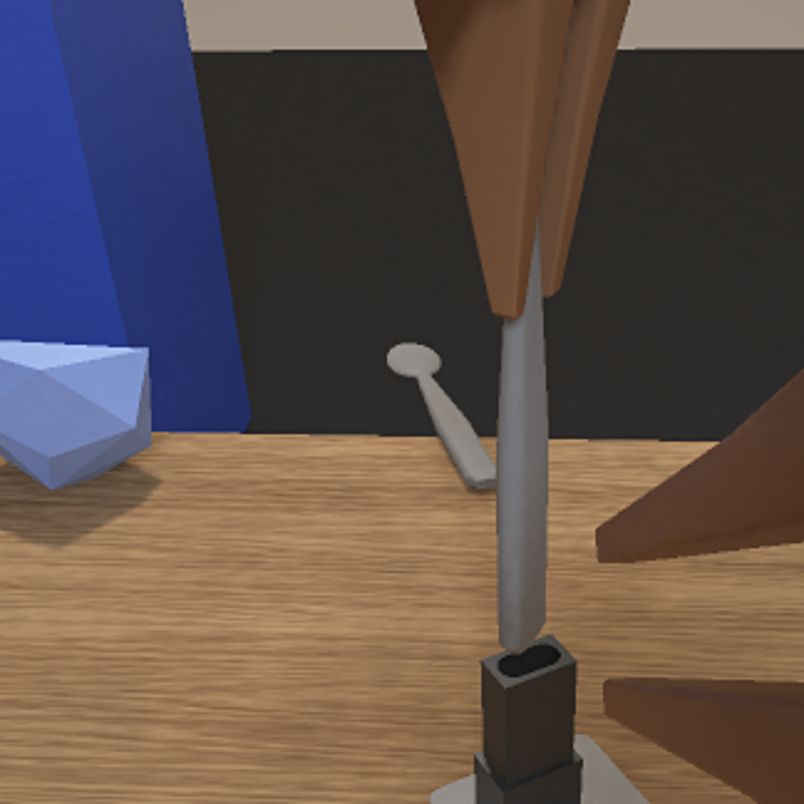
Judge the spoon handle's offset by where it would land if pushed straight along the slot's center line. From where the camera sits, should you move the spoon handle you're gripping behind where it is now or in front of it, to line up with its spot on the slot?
Behind

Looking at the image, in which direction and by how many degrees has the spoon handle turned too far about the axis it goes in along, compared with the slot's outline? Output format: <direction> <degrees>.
counterclockwise 29.7

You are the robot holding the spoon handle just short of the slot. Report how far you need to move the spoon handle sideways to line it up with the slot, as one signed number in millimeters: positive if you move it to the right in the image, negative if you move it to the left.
+1.8 mm
